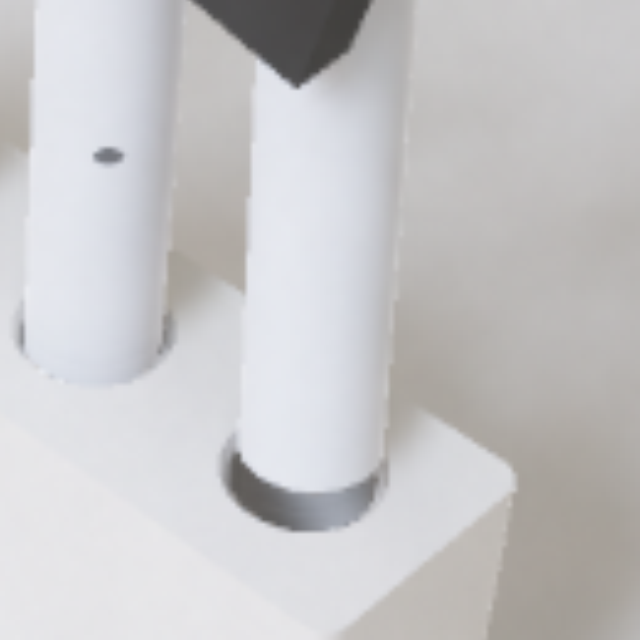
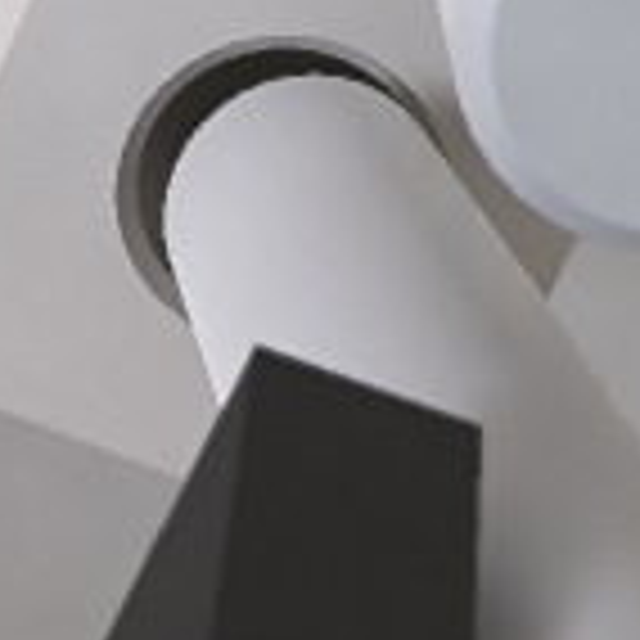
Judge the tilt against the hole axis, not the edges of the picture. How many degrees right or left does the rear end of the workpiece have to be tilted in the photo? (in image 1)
3° right.
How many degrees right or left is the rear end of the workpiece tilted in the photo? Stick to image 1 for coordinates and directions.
3° left.
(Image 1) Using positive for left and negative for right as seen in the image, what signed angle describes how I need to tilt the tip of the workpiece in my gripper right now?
3°
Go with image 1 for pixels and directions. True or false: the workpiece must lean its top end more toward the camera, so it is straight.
True
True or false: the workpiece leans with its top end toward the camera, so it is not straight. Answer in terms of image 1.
False
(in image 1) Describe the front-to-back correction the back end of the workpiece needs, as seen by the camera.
Leaning toward the camera
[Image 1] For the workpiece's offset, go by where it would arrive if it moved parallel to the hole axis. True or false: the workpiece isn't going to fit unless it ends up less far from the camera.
True
